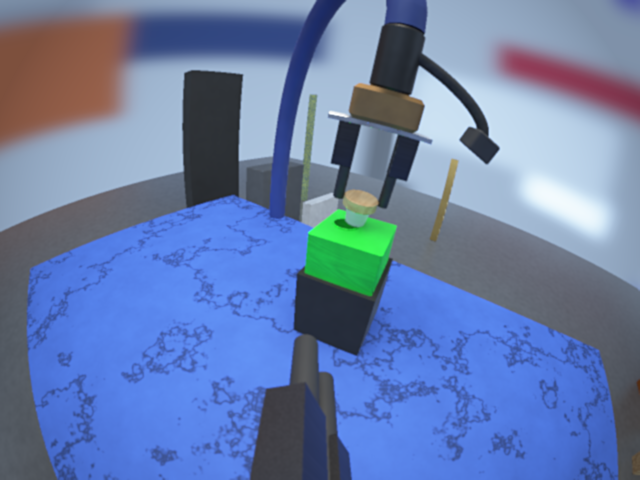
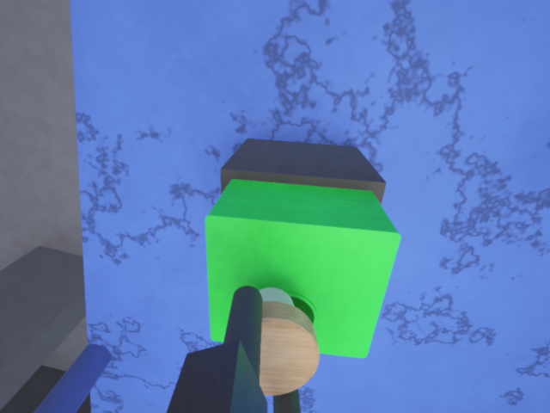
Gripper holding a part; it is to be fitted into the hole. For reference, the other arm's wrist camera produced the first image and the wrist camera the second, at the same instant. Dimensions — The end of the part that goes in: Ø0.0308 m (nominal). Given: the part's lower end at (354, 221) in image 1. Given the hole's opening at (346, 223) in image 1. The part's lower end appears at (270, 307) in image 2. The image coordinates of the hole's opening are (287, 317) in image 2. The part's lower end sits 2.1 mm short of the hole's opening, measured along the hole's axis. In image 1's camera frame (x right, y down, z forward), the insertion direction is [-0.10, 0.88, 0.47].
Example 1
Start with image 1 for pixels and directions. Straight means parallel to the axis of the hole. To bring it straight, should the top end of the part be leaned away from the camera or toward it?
Lean it 7 degrees away from the camera.
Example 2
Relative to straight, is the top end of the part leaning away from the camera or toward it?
It leans 7 degrees toward the camera.
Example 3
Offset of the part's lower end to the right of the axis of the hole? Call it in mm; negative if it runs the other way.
+10.6
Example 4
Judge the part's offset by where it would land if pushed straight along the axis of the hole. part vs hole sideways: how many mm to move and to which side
10.6 mm, left
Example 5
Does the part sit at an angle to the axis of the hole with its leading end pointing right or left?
Left
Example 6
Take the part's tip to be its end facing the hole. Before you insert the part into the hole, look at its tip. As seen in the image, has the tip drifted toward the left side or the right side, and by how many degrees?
The left side, 5 degrees
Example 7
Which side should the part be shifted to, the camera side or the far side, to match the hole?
The camera side, 7.3 mm.
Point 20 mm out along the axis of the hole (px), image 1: (348, 209)
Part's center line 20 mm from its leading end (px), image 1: (358, 208)
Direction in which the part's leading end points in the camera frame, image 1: [-0.17, 0.80, 0.57]
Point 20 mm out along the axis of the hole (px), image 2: (285, 347)
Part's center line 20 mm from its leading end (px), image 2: (270, 333)
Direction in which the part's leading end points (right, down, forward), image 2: [-0.01, -0.30, 0.95]
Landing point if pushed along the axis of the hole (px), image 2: (271, 304)
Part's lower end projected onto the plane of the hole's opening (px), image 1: (354, 222)
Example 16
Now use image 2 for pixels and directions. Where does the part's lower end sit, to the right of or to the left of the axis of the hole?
Left
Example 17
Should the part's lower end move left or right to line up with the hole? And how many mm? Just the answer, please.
Right, 9.8 mm
